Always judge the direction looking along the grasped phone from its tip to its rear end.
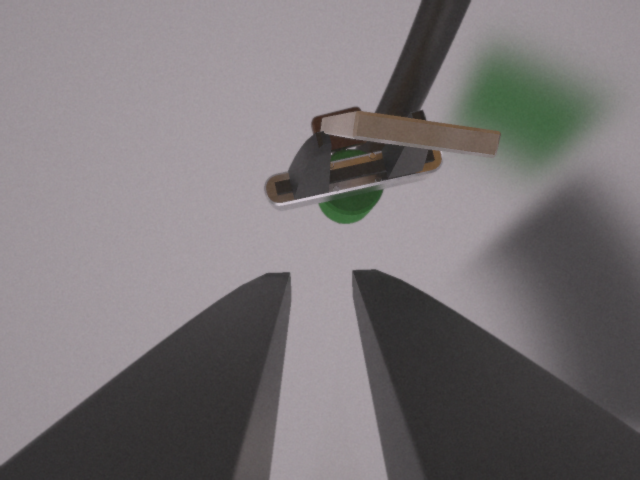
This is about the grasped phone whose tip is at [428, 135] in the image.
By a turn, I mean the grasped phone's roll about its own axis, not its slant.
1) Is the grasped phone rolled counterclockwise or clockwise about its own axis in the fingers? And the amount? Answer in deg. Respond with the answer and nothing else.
Clockwise, 19°
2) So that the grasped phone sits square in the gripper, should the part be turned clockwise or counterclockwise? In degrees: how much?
Counterclockwise, 19°
